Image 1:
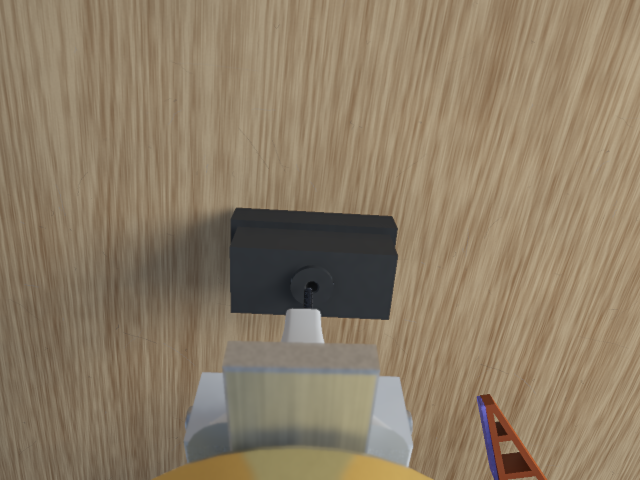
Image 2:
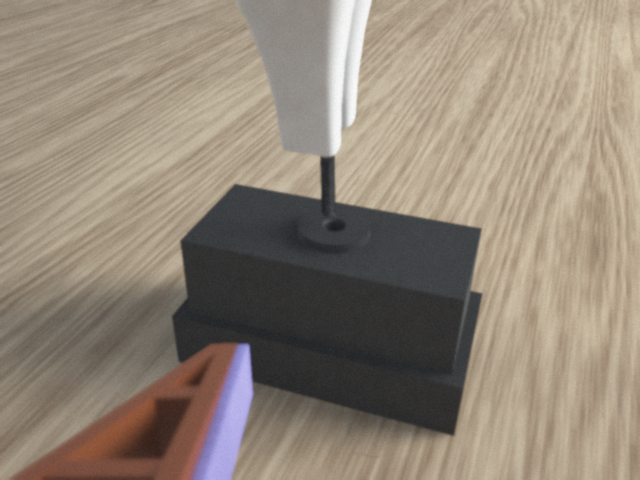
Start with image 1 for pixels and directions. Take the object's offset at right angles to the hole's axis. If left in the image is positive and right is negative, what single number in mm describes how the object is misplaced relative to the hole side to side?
+1.3 mm
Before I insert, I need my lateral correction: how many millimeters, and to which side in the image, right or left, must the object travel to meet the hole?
1.3 mm, right
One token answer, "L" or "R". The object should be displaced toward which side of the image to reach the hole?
R
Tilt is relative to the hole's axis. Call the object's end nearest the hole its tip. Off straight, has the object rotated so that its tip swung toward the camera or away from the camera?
Toward the camera
